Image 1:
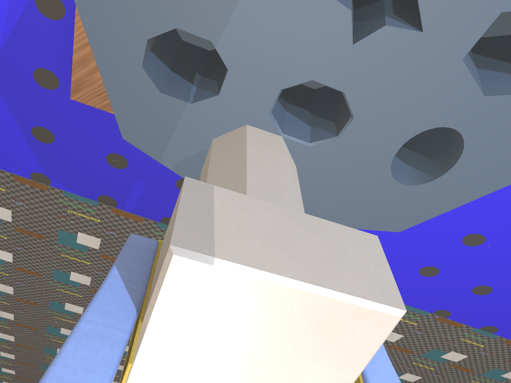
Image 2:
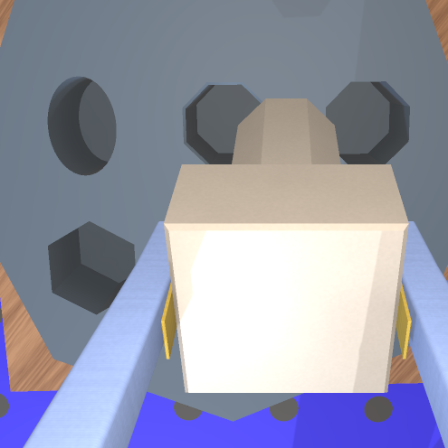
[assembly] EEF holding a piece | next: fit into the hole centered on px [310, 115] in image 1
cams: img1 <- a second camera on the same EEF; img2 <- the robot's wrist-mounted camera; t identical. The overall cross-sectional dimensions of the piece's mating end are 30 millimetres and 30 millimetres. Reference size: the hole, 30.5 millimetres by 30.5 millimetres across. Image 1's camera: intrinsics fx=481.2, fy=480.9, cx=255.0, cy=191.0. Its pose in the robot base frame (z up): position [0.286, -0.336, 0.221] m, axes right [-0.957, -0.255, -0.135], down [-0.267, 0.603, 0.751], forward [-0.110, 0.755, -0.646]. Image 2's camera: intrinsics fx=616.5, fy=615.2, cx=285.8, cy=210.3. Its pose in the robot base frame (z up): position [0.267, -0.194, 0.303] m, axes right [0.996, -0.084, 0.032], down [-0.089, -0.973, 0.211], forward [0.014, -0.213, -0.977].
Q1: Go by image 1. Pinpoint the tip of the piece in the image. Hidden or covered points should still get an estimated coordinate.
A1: (248, 167)
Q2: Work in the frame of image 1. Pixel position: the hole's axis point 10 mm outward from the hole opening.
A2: (309, 131)
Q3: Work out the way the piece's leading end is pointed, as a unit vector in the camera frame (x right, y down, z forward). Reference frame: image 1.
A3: [-0.02, -0.52, 0.86]
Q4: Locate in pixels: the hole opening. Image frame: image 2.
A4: (225, 125)
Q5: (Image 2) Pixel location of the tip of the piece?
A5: (286, 142)
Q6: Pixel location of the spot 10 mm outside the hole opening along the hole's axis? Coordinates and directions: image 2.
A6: (224, 127)
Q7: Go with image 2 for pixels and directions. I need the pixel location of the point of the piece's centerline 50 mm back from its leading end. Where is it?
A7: (286, 229)
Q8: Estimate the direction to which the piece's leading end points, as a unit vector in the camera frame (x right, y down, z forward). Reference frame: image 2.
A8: [0.00, -0.53, 0.85]
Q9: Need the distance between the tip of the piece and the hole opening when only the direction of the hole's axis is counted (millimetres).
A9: 41 mm
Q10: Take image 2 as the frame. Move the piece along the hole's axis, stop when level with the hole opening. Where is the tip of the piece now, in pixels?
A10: (282, 131)
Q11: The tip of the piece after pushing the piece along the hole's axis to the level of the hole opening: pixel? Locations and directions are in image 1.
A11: (263, 93)
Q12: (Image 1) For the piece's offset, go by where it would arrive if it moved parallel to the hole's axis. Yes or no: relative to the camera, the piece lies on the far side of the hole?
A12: No
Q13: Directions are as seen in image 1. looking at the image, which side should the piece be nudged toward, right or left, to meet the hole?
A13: right
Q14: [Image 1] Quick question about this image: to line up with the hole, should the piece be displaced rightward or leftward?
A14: It should be displaced rightward.
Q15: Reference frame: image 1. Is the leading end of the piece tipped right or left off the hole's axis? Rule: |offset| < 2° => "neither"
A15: left
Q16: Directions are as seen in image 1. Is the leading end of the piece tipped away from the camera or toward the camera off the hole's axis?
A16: away
